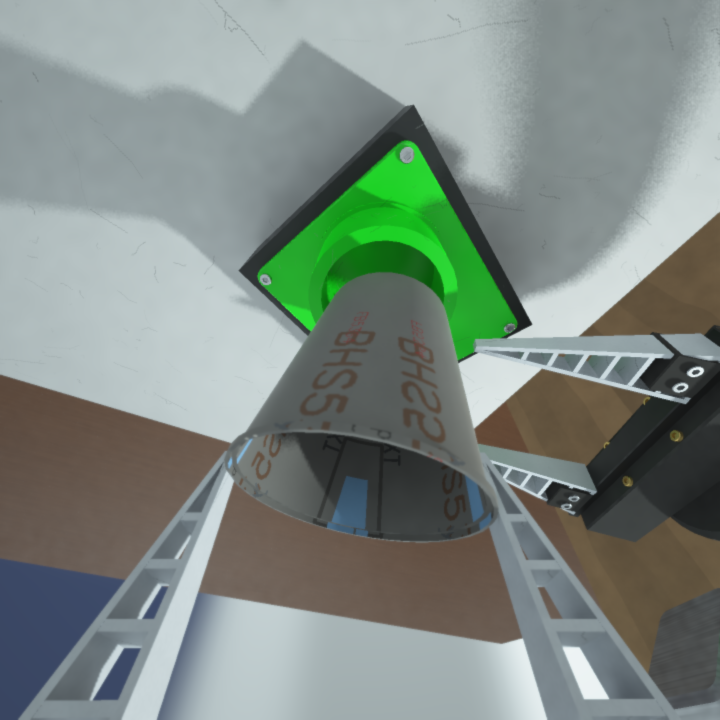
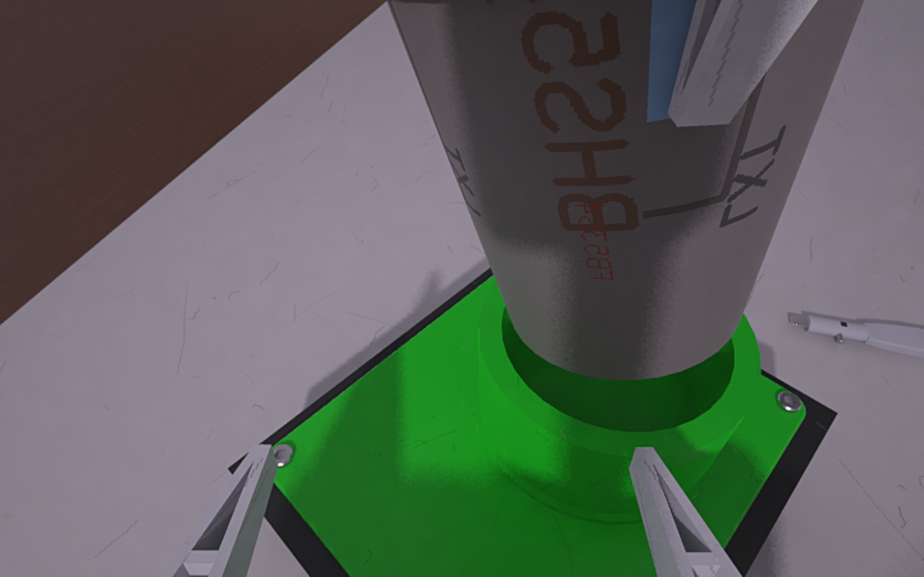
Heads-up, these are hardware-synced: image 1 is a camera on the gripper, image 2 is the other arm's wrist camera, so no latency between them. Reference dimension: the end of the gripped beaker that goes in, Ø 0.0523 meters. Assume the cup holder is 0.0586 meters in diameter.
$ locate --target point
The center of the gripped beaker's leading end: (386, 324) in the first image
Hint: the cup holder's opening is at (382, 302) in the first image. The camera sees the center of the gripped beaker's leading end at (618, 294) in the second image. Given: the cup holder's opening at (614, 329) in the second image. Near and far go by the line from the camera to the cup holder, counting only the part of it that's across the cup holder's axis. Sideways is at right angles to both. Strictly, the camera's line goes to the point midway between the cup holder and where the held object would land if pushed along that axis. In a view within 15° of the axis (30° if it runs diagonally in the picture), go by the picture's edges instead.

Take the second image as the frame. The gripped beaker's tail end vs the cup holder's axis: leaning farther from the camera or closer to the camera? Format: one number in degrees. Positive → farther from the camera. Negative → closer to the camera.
3

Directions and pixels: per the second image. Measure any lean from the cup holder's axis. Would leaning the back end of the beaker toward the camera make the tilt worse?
No

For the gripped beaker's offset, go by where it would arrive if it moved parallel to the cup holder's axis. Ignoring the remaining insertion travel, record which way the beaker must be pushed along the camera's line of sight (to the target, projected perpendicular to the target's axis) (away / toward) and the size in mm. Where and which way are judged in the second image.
Away, 3 mm

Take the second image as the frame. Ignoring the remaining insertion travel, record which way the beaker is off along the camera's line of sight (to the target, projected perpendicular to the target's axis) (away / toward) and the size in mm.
Toward, 3 mm
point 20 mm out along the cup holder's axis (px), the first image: (383, 324)
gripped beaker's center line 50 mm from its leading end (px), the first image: (369, 419)
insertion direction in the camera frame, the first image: [0.03, -0.62, 0.79]
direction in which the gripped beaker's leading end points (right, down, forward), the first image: [0.17, -0.72, 0.67]
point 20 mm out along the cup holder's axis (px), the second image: (629, 275)
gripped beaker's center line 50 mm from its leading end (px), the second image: (613, 84)
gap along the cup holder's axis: 16 mm
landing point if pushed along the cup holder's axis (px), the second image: (607, 335)
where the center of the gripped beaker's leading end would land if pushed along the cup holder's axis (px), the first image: (385, 307)
